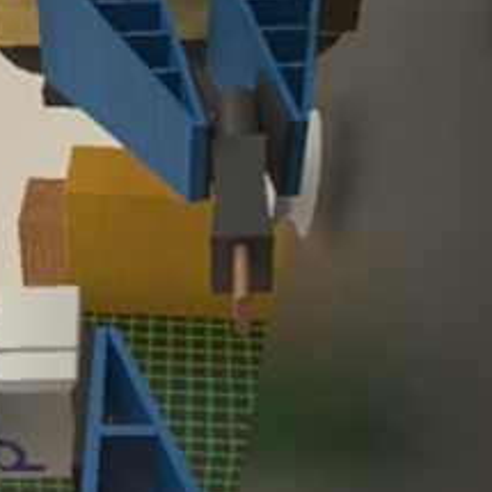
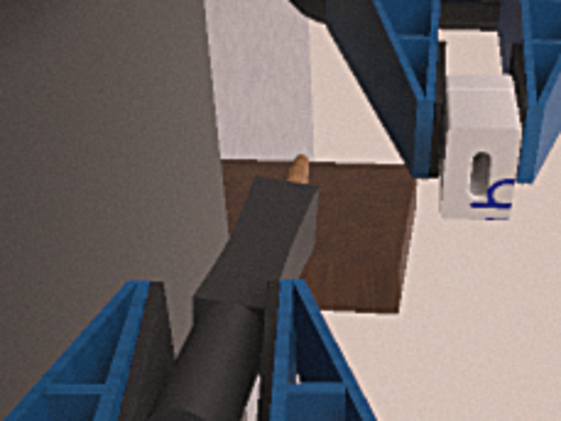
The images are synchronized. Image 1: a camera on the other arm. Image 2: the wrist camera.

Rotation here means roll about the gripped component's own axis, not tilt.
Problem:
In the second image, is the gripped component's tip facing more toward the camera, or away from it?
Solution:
Away
